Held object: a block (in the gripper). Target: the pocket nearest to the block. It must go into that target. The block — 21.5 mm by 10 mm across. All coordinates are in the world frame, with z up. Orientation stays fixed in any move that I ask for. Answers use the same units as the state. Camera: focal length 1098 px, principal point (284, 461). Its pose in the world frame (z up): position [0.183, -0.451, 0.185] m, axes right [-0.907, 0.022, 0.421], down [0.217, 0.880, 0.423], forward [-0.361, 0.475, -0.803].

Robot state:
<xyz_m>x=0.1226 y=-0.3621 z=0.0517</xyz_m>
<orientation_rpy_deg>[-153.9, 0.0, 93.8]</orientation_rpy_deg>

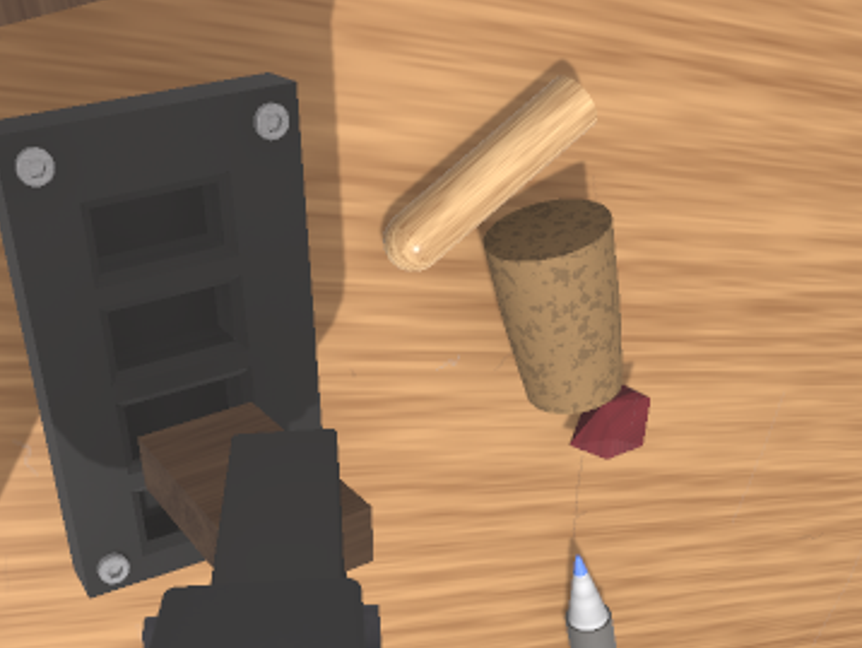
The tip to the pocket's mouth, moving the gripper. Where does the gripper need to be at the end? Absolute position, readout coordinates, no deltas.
x=0.1198 y=-0.3607 z=0.0402
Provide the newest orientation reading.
[-153.9, 0.0, 93.8]
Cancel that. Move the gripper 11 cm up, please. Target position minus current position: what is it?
x=0.0000 y=0.0000 z=0.1100
